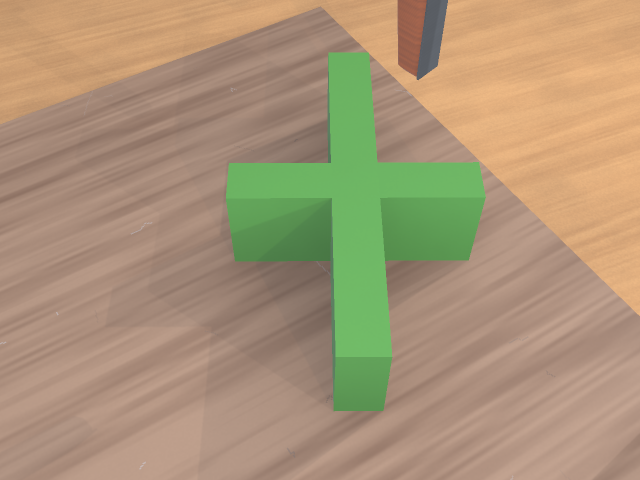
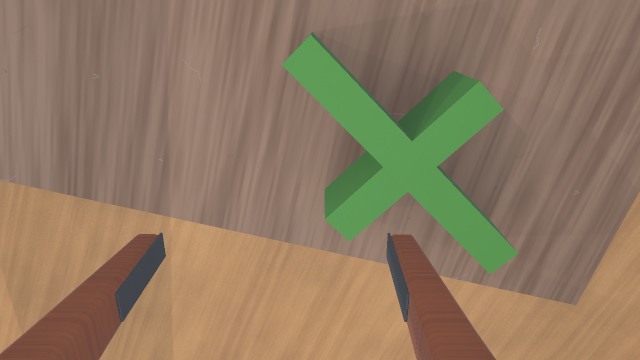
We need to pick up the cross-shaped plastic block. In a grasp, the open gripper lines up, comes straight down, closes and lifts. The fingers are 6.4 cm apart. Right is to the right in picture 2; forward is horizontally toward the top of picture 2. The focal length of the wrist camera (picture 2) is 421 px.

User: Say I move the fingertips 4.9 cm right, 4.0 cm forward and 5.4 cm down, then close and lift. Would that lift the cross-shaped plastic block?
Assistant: No.
